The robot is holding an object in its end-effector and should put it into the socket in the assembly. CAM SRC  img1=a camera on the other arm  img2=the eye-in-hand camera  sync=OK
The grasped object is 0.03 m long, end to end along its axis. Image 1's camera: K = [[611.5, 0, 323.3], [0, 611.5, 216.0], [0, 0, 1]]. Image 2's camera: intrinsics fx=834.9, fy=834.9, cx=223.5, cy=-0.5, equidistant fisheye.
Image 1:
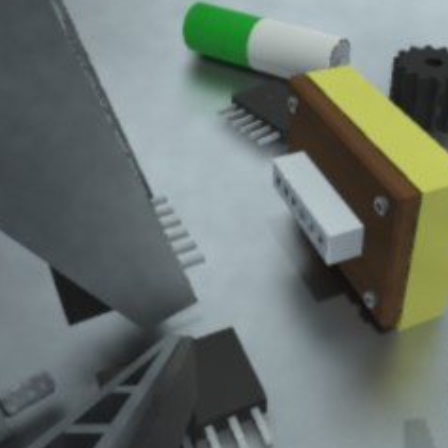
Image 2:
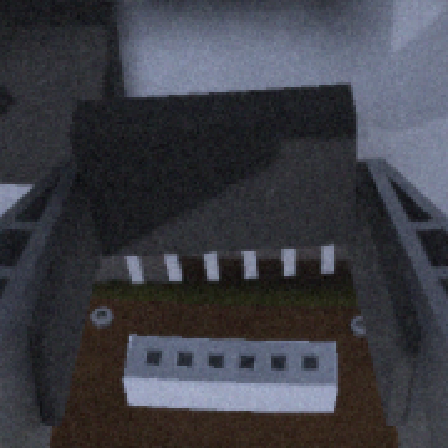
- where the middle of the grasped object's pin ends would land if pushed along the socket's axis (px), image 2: [233, 379]

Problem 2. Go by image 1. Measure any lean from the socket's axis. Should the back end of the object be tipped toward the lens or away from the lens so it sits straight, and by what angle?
Away from the lens, 3°

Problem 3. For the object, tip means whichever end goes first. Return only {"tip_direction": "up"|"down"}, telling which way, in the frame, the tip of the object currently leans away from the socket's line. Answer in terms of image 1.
{"tip_direction": "up"}

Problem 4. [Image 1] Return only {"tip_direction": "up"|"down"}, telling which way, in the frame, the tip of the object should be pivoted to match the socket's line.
{"tip_direction": "down"}
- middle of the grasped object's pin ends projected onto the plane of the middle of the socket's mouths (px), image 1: [297, 196]
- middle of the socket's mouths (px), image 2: [231, 361]

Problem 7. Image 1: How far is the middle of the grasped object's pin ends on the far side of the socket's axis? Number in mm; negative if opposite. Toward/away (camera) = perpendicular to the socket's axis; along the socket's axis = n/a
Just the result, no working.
-1.9

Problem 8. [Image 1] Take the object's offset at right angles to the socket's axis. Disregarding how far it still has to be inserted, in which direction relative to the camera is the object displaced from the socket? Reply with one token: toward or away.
toward
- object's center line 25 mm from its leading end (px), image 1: [73, 261]
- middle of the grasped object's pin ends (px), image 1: [183, 226]
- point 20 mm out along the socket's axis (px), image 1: [221, 229]

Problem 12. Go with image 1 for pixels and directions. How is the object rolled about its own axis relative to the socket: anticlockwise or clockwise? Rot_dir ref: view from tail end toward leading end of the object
anticlockwise

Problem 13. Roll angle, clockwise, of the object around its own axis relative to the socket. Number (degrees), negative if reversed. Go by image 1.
-3
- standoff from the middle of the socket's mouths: 28.8 mm
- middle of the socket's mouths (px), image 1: [297, 208]

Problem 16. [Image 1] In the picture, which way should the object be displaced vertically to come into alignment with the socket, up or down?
Down

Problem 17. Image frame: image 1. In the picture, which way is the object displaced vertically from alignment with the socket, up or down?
Up
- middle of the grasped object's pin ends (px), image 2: [232, 274]

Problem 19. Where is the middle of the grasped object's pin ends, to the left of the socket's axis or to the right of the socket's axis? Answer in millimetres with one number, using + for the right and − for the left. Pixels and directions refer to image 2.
0.4

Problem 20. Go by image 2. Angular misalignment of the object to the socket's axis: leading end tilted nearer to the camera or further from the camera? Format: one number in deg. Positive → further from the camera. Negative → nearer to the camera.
-1
